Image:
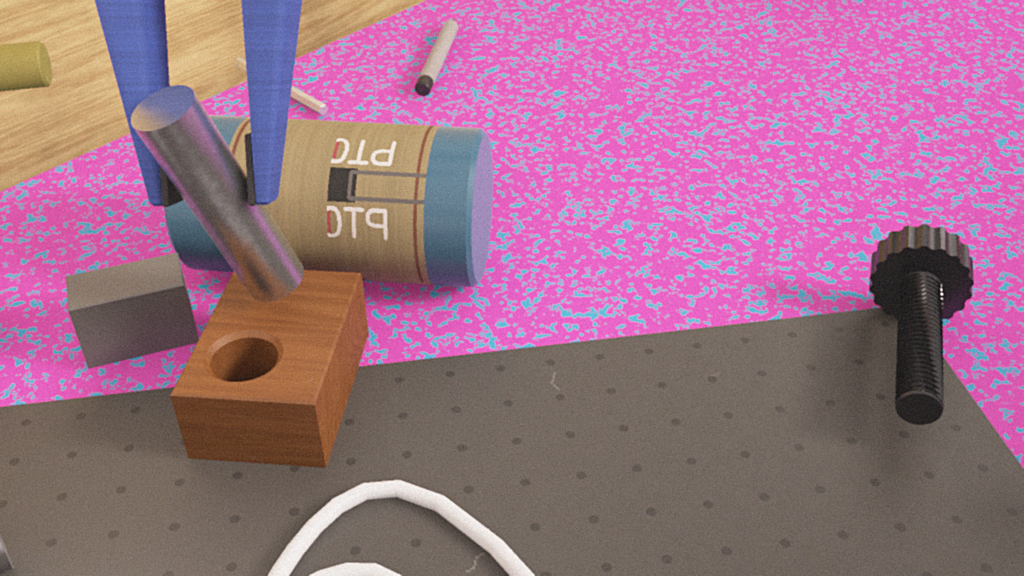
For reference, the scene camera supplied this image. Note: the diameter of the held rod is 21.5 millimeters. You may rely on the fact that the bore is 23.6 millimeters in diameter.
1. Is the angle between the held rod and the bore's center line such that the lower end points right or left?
Right
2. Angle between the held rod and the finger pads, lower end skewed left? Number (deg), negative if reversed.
-16
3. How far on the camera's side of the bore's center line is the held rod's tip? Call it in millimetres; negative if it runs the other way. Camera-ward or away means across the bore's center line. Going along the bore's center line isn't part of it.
-26.7
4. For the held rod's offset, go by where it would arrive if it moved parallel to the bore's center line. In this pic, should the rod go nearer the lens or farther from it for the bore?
Nearer
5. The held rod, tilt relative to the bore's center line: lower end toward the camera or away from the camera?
Away
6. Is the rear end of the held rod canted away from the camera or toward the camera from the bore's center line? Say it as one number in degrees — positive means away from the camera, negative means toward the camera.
-5
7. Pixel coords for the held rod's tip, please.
(276, 279)
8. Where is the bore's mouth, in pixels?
(243, 355)
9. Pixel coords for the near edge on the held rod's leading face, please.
(281, 298)
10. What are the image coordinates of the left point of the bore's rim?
(209, 362)
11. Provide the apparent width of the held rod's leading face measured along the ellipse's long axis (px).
60 px
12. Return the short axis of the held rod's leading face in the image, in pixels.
38 px
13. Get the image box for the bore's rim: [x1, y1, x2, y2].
[209, 333, 277, 378]
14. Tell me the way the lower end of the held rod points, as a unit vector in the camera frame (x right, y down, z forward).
[0.27, 0.64, 0.72]
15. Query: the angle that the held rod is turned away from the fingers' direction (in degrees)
39°
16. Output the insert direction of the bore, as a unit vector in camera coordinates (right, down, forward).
[0.01, 0.79, 0.62]
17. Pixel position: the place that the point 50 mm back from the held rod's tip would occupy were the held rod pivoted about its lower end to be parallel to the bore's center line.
(254, 161)
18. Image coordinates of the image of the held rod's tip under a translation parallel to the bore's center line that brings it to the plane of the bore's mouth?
(280, 300)
